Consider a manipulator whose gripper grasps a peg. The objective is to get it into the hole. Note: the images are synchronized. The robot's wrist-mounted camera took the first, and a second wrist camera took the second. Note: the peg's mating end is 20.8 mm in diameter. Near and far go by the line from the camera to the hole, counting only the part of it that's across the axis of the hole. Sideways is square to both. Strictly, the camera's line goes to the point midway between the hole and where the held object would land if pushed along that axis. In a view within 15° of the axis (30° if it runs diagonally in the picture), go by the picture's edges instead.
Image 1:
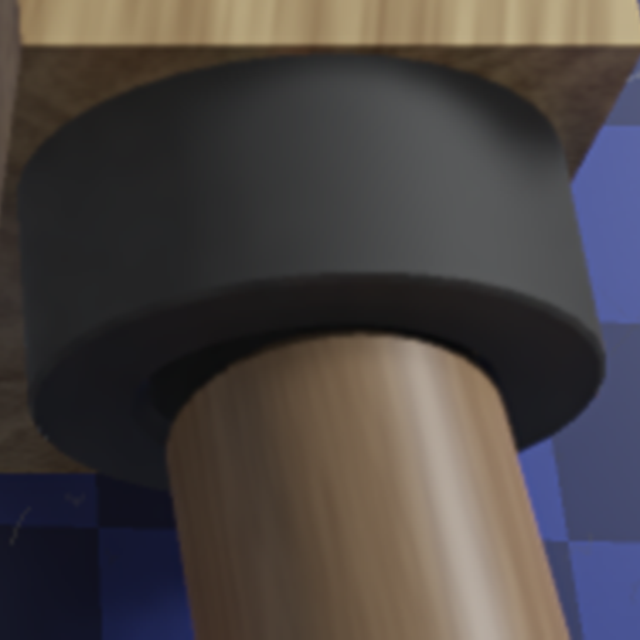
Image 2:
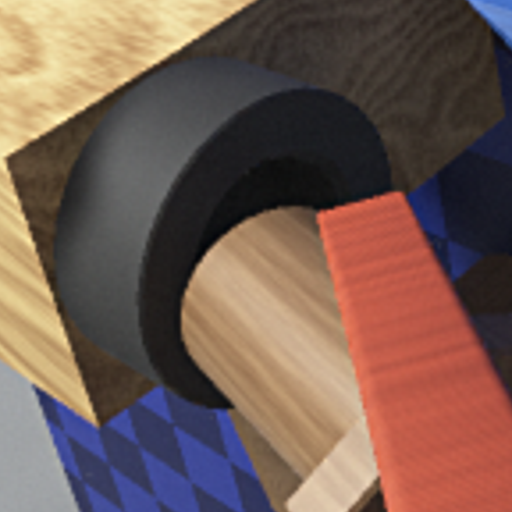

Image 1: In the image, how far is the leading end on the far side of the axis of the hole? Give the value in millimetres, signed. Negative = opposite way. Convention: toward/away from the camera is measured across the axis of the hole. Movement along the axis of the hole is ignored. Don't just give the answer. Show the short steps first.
Image 1: leading end at (328, 414), hole at (313, 400)
Image 2: leading end at (262, 288), hole at (276, 254)
Let g be the gap along the axis, d the offset away from image 1's camera, and s the offset to the right in image 1
s ≈ 0.8 mm
In image 1 it looks 0.9 mm out along the axis: 0.93 g + 0.37 d = 0.9
In image 2 it looks 3.9 mm across the axis (down is positive): -0.9 d - 0.43 s = 3.9
Solving: g = 2.8 mm, d = -4.7 mm
So: -4.7

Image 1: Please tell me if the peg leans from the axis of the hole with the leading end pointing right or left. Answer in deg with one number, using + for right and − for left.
-4

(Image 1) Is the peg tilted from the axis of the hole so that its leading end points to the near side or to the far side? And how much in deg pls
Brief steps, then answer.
If it were straight, the peg would be seen about 69° from end-on
It's seen about 55° from end-on
Its tail end leans 69 - 55 = 14° to the near side, so its leading end points to the far side
So: 14 degrees to the far side

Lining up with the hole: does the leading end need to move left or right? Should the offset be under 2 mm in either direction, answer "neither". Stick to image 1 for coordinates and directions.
neither
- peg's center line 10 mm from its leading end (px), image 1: (359, 555)
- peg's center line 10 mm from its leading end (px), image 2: (309, 332)
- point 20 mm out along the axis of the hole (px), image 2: (413, 316)
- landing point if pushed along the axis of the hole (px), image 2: (244, 279)
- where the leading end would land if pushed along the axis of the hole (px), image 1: (322, 371)

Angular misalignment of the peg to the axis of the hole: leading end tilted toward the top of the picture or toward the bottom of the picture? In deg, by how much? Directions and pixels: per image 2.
11 degrees up

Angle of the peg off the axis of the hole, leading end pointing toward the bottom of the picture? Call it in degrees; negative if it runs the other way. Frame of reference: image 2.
-11
